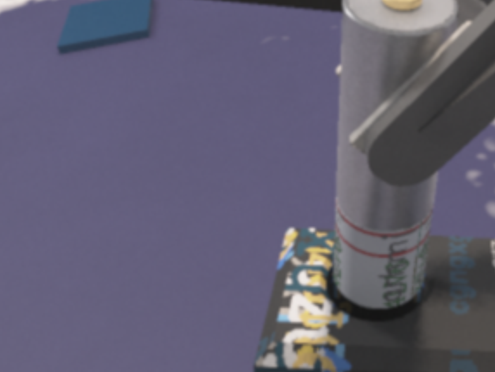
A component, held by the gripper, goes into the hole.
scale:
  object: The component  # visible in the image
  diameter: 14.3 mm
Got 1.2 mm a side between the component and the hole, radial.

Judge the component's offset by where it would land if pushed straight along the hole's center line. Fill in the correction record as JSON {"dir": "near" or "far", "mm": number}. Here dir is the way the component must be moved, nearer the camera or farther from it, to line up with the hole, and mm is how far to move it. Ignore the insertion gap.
{"dir": "far", "mm": 2.2}
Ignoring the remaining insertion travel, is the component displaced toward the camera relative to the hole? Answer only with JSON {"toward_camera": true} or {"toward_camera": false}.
{"toward_camera": true}
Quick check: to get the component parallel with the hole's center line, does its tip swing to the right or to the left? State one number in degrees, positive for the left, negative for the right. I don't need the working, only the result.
-1
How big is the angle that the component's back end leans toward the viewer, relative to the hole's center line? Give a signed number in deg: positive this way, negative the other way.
5
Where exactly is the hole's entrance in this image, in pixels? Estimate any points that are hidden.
(377, 277)
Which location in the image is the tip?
(379, 272)
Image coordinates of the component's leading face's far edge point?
(381, 238)
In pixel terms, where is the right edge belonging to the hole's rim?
(428, 278)
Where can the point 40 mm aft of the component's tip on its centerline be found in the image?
(396, 67)
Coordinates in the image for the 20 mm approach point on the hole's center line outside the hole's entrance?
(382, 179)
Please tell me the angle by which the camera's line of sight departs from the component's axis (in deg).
40 degrees
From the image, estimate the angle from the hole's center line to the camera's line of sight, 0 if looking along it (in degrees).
45 degrees
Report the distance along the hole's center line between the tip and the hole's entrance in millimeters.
3.2 mm
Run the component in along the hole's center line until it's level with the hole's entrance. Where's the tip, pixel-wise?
(378, 287)
